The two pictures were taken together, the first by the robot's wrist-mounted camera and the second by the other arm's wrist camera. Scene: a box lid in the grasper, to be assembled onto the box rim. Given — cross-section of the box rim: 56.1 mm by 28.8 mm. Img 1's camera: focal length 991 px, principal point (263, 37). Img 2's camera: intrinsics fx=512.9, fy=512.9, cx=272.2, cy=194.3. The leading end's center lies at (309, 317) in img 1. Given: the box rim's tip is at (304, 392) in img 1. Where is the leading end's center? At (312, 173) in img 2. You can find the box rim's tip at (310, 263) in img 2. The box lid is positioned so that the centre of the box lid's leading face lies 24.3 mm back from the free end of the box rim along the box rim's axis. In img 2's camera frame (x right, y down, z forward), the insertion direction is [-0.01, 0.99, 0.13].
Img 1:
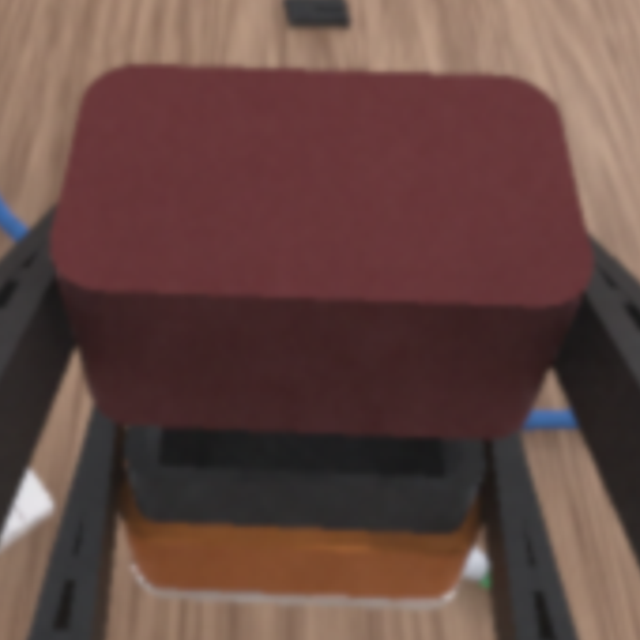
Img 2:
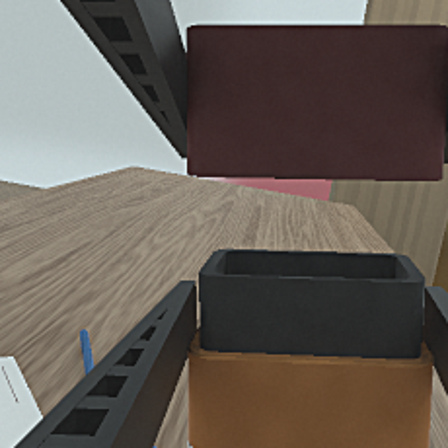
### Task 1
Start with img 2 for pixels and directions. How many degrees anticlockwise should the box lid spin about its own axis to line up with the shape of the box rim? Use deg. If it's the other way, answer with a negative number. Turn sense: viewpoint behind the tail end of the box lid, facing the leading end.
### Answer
0

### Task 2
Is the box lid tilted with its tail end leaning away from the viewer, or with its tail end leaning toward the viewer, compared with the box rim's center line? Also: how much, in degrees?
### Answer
0°

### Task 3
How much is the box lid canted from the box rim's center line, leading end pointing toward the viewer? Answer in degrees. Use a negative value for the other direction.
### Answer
0

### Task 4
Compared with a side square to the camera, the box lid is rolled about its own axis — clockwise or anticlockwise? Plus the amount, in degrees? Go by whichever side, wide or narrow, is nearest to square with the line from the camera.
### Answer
anticlockwise, 1°

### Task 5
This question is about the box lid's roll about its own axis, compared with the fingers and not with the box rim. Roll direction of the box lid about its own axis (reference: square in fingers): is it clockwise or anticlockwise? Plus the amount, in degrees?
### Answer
0°
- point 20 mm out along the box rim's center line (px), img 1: (308, 331)
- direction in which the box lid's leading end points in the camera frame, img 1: [0.00, 0.71, 0.71]
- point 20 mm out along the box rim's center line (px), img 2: (312, 189)
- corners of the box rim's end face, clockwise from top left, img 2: (216, 248), (405, 253), (429, 282), (195, 275)
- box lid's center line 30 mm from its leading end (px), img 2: (315, 55)
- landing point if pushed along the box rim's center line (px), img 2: (310, 263)
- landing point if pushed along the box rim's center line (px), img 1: (304, 392)
